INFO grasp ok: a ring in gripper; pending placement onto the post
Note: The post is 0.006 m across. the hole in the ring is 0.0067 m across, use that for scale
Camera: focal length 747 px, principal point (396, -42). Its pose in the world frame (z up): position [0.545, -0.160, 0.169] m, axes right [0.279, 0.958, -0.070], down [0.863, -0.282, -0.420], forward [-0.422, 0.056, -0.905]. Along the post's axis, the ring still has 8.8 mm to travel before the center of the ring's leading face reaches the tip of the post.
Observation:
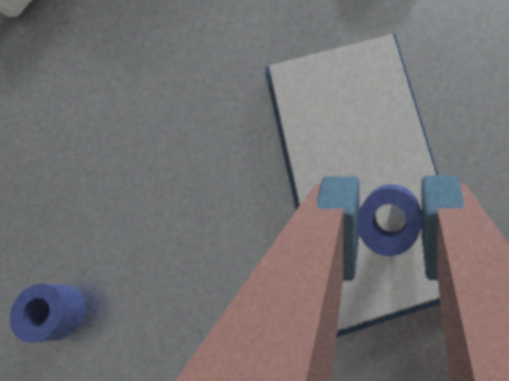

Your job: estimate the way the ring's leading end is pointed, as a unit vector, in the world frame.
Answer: [-0.21, 0.02, -0.98]
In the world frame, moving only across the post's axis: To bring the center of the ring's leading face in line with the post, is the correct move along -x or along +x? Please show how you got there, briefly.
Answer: Move right ≈ 3.2 mm, along [0.28, 0.95, -0.11]
Move down in the image ≈ -2.7 mm, along [0.96, -0.28, 0.03]
x: 3.2 × 0.28 + -2.7 × 0.96 = -1.7 mm
Answer: -x
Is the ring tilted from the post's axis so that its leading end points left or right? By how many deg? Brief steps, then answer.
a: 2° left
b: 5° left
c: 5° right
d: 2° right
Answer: Leading end at (391, 215)
10 mm back along its center line: (389, 220)
If it were straight, that would be at (393, 208)
The difference has a component of 3.7 px left
At about 4.91 px/mm, that's 3.7 / 4.91 = 0.8 mm
Its back end leans asin(0.8 / 10) = 5° that way, so its leading end points right
Answer: c
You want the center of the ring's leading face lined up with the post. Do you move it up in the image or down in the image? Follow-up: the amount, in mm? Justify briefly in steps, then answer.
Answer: Leading end at (391, 215), post at (403, 208)
Gap along the axis ≈ 8.8 mm
Pushed straight on, it lands at (390, 220)
Its miss has a component of 12.5 px down in the image
Scale that way ≈ 4.6 px/mm
Offset = 12.5 / 4.6 = 2.7 mm
Answer: 2.7 mm up
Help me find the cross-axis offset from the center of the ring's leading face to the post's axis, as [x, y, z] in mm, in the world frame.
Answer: [-1.7, 3.8, -0.5]
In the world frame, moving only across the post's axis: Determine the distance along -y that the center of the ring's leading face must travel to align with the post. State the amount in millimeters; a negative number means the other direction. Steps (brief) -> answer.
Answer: Move right ≈ 3.2 mm, along [0.28, 0.95, -0.11]
Move down in the image ≈ -2.7 mm, along [0.96, -0.28, 0.03]
y: 3.2 × 0.95 + -2.7 × -0.28 = 3.8 mm
Answer: -3.8
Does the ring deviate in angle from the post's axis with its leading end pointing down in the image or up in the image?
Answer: up
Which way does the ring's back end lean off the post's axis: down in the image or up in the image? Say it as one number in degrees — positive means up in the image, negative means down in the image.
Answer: -14
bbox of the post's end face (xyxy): [390, 194, 417, 221]
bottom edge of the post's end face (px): (404, 221)
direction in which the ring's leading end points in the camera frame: [0.03, 0.22, 0.97]
